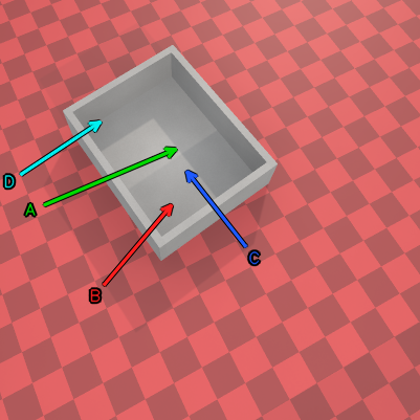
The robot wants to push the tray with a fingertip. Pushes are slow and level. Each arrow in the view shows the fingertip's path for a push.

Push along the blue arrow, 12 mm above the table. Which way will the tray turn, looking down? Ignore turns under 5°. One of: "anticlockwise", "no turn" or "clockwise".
no turn
